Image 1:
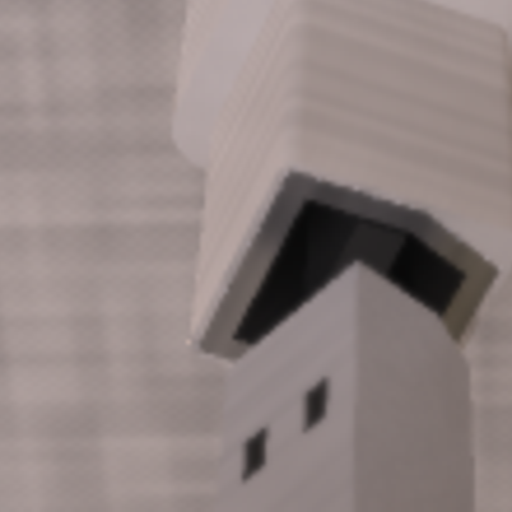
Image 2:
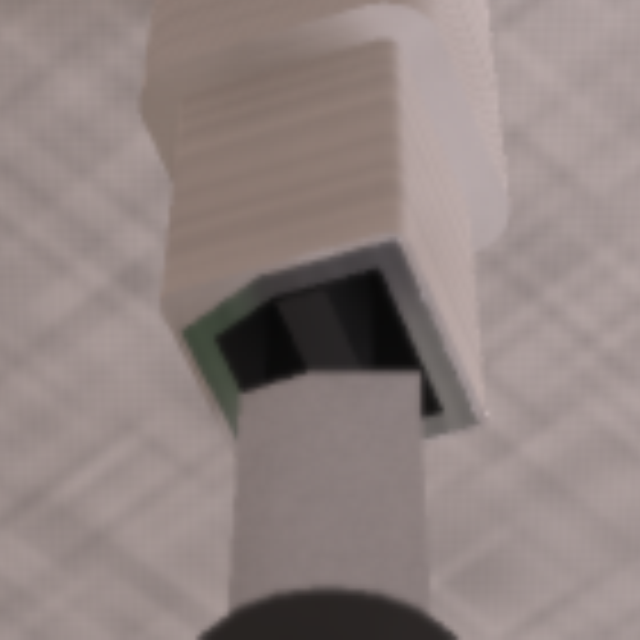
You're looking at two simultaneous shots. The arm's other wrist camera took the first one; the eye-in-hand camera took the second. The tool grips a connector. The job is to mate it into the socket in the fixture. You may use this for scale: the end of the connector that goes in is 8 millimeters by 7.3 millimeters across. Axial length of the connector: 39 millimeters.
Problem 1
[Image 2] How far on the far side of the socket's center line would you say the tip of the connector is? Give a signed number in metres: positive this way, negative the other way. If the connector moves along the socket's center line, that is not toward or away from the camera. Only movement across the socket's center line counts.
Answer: 0.001
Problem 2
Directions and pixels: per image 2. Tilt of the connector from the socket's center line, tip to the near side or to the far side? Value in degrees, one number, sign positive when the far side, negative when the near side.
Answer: 0
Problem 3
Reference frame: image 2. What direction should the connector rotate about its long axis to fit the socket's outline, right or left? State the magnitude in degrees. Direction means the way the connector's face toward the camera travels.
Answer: 20 degrees left
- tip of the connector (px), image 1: (358,354)
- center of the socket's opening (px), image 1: (354,295)
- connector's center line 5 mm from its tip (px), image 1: (356,459)
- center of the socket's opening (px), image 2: (325,363)
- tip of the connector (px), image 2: (329,440)
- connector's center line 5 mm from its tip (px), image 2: (329,542)
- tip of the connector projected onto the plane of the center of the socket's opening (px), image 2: (330,373)
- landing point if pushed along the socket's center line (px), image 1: (359,285)
